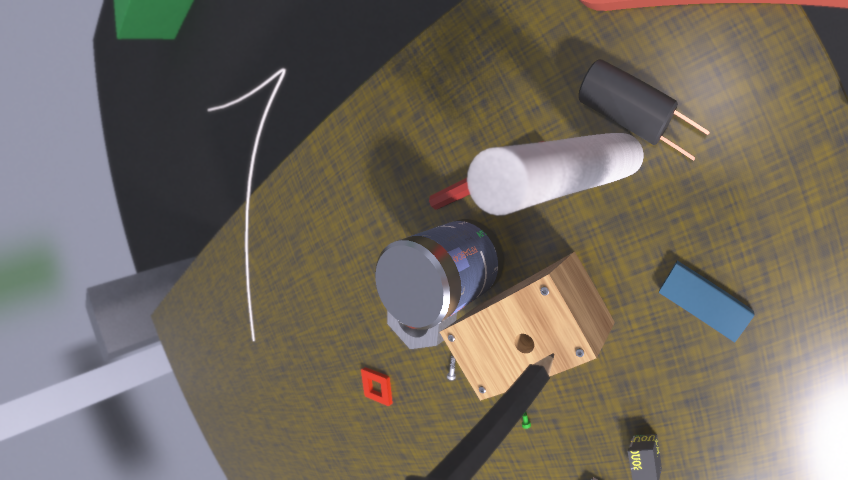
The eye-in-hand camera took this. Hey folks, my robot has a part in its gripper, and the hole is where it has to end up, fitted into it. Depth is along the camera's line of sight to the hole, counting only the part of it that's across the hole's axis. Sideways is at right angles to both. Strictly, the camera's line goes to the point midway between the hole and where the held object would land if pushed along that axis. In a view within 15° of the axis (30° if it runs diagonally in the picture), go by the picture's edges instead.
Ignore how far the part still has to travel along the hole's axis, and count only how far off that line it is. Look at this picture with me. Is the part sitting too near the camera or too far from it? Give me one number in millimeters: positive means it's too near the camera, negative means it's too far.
+33 mm
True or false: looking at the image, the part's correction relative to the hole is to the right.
False
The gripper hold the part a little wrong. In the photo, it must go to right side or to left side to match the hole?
Left side
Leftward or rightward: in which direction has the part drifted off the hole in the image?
Rightward
